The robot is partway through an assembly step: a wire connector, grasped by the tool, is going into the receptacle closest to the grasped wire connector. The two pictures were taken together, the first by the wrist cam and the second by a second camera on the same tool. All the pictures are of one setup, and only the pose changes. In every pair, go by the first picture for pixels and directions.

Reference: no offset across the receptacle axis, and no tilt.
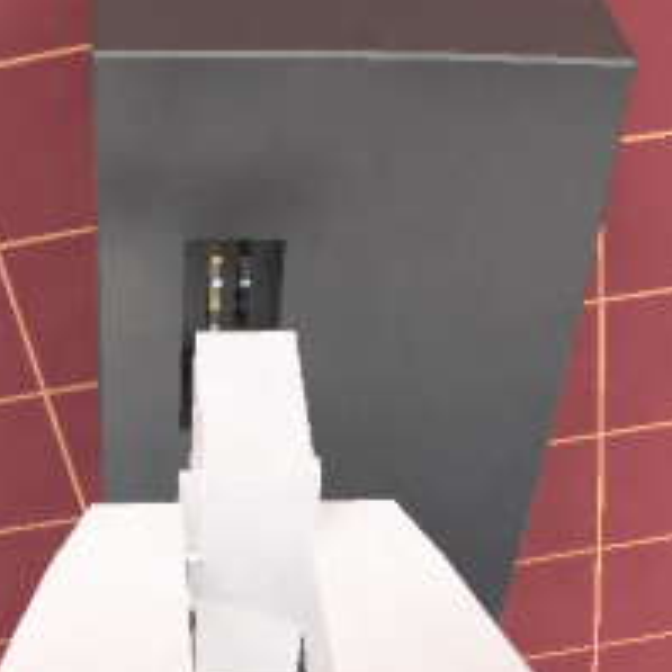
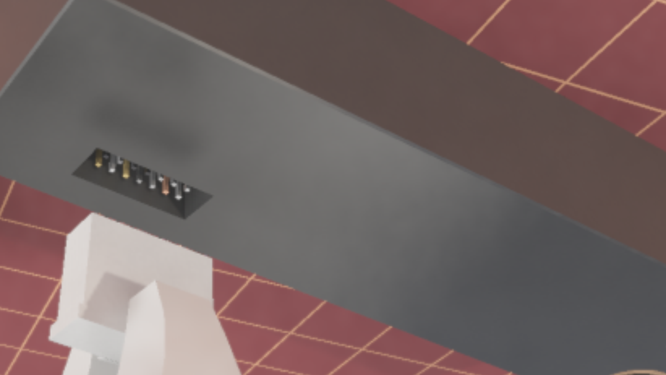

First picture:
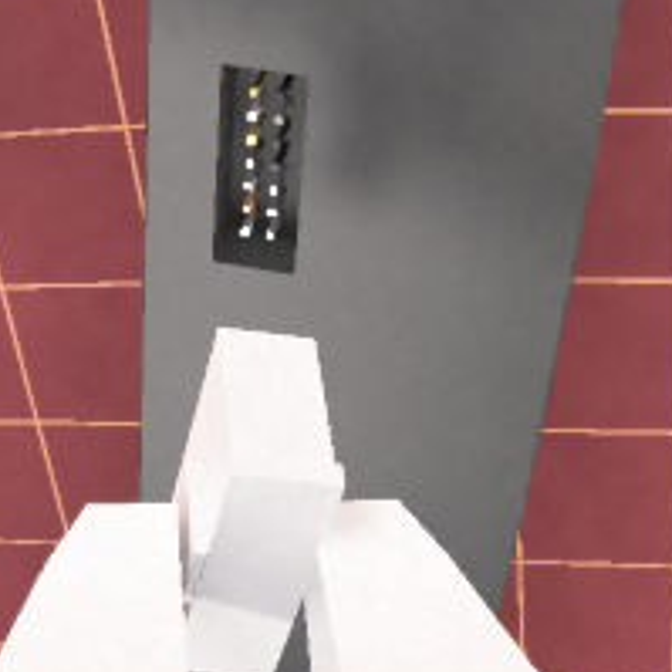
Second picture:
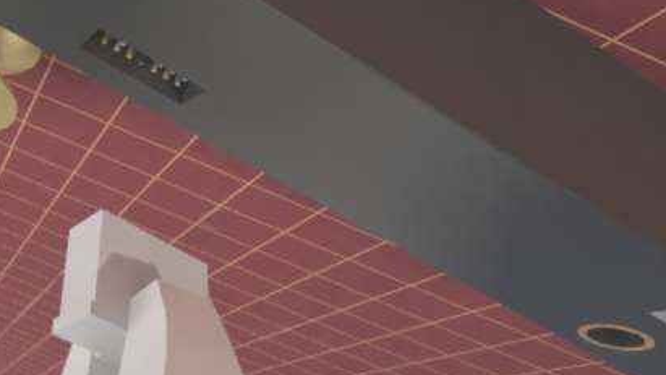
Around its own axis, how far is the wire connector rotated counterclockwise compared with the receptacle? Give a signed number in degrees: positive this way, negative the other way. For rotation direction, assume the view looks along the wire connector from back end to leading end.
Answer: -10

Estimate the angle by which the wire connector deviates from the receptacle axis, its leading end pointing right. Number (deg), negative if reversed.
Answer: -19

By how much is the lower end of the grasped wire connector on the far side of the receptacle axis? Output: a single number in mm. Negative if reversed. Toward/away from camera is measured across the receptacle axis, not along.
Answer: 5.1

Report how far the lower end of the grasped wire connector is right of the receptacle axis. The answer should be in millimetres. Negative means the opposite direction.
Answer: 7.2

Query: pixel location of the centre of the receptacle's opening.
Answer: [259, 172]

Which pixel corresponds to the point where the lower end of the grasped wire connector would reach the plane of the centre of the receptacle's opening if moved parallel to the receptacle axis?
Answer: [309, 245]
